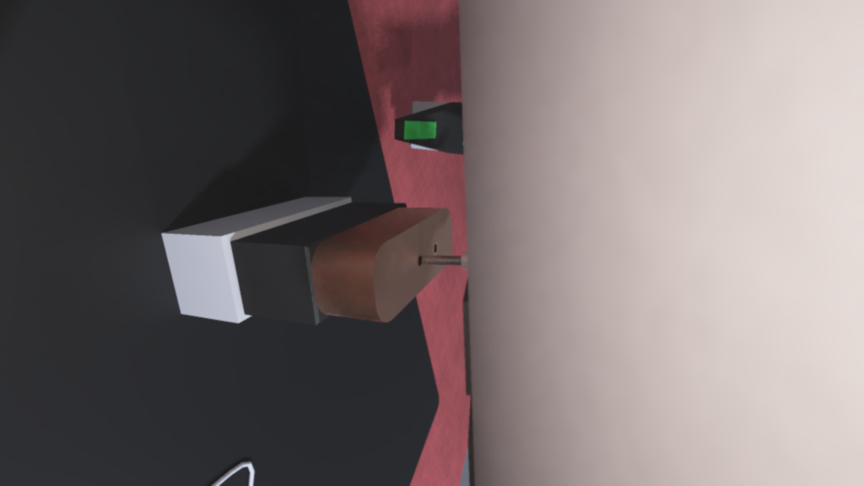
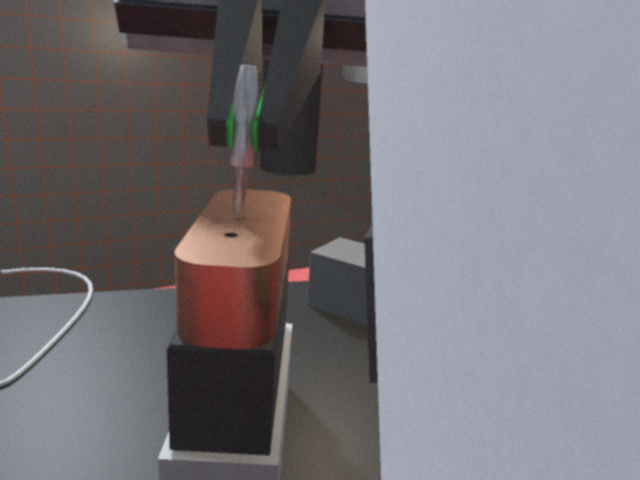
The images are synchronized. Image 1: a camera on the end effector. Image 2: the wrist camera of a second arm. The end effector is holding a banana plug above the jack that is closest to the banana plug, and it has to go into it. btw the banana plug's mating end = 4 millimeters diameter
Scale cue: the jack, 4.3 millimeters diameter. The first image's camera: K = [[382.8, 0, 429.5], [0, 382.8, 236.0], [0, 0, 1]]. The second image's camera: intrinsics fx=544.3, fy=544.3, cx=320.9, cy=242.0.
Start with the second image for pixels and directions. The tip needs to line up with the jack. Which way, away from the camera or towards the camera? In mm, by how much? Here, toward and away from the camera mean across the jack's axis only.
Away, 2.0 mm
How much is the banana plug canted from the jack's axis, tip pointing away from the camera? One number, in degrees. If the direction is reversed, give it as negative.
+1
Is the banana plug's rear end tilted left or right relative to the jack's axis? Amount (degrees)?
Right, 3 degrees
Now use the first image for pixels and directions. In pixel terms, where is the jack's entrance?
(419, 260)
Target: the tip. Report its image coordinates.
(422, 259)
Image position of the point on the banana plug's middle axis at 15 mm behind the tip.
(456, 260)
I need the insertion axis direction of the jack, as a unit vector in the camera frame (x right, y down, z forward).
[-0.93, -0.04, 0.37]
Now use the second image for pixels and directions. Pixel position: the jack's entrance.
(239, 217)
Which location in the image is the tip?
(237, 218)
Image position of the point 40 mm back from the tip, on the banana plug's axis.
(246, 93)
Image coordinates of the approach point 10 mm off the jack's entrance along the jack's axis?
(240, 188)
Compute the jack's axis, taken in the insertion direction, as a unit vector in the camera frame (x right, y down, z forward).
[-0.07, 0.94, 0.33]
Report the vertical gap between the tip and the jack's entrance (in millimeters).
0.2 mm
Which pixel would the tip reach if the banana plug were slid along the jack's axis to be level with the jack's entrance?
(237, 219)
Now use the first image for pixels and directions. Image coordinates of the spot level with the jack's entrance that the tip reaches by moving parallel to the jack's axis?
(421, 259)
